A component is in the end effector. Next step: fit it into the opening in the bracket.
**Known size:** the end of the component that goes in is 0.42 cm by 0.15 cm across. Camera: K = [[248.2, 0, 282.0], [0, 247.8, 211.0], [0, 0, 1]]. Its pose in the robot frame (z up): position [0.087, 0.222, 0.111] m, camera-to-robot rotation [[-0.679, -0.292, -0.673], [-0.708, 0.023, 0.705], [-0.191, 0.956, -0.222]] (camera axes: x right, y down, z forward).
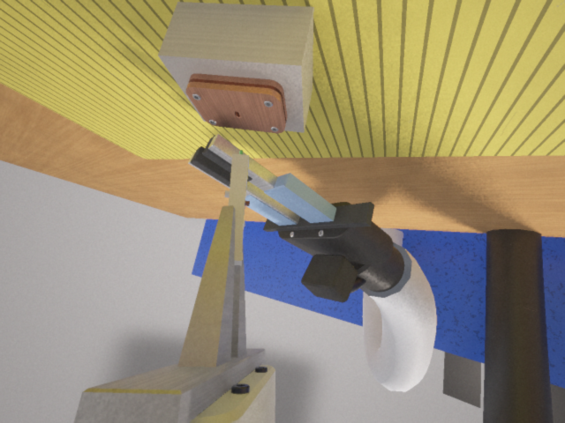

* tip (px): [241, 152]
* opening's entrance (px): [237, 114]
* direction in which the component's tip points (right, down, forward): [0.00, -0.91, 0.42]
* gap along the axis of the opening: 20.7 mm
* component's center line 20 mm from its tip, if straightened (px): [232, 189]
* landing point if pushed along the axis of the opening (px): [250, 116]
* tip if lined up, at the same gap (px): [227, 150]
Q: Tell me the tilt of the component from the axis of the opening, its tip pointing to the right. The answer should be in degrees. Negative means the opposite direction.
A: -7
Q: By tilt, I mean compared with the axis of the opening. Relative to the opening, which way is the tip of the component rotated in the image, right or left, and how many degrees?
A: Left, 7 degrees
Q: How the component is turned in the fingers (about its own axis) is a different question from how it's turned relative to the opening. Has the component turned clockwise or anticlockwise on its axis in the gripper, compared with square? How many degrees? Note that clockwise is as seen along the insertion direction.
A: Unclear from this view: probably between 60° clockwise and 6° clockwise. A closer look or another angle would help.
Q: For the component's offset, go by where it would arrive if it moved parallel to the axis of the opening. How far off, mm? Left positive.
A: -6.6 mm
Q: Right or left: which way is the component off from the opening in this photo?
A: It's off to the right.
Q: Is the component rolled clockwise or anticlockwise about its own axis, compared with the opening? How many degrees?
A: Hard to tell from this view: somewhere between 29° clockwise and 25° anticlockwise. A closer look or another angle would help.
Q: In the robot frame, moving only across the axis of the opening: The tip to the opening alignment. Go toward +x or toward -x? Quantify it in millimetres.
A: 4.5 mm +x
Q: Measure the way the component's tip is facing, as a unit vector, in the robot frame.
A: [-0.02, 0.28, -0.96]
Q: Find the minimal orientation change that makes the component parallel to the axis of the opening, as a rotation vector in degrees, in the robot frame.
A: [-16, -1, 0]
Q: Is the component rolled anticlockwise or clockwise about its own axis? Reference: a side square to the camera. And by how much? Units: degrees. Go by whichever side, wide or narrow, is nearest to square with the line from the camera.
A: Unclear from this view: probably between 11° clockwise and 42° anticlockwise. A closer look or another angle would help.
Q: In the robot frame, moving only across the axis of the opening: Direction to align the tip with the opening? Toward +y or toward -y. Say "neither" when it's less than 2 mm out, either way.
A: +y
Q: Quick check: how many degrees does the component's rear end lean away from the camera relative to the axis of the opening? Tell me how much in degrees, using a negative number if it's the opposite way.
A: -15
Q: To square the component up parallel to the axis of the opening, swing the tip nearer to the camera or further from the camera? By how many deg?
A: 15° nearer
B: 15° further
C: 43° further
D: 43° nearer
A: A
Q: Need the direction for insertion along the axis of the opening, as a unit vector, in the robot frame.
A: [0.00, 0.00, -1.00]
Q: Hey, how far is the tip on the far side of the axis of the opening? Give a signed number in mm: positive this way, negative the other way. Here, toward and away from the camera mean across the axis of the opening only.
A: -2.7
